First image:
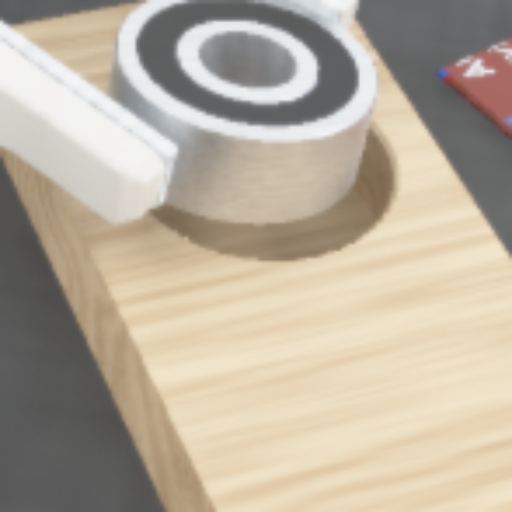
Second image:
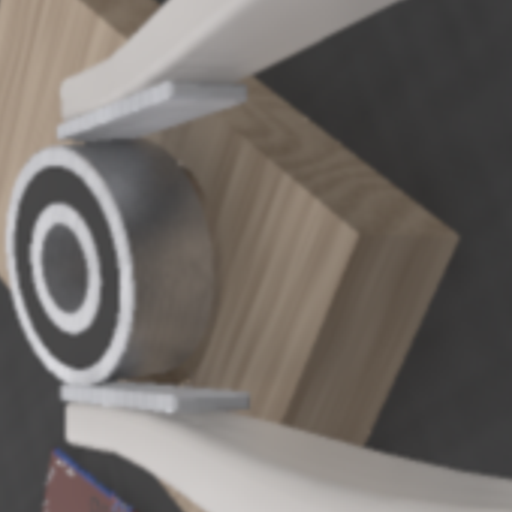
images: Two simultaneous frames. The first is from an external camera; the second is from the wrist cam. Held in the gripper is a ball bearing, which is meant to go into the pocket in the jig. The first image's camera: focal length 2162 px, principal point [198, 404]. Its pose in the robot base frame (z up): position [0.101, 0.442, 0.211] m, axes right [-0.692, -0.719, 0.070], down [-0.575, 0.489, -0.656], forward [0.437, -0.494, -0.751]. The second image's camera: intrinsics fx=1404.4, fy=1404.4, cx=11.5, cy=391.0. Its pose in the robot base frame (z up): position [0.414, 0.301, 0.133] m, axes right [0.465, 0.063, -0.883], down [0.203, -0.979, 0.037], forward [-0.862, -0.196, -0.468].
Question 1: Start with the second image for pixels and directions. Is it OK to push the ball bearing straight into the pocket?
No. Tilt the ball bearing's back end 8° toward the top of the picture, pivoting on its leading end. Shift the ball bearing 3.1 mm toward the bottom of the picture and 3.6 mm further from the camera. Then guide it straight in.
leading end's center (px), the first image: [230, 143]
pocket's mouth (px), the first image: [263, 164]
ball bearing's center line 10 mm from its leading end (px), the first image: [243, 80]
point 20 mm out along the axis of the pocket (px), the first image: [278, 47]
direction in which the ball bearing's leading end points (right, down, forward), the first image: [-0.16, 0.73, 0.66]
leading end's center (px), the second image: [141, 255]
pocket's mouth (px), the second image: [148, 276]
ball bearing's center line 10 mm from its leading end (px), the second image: [83, 265]
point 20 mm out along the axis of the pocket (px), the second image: [30, 276]
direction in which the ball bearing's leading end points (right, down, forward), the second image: [0.87, -0.18, 0.45]
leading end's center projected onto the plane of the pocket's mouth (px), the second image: [162, 256]
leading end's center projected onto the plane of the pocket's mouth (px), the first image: [228, 163]
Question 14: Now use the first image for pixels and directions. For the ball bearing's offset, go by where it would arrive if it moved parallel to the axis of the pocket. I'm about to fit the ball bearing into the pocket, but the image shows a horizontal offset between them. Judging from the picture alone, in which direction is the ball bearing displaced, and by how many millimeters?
Left, 4.7 mm.
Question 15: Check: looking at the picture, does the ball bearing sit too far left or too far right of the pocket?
Too far left
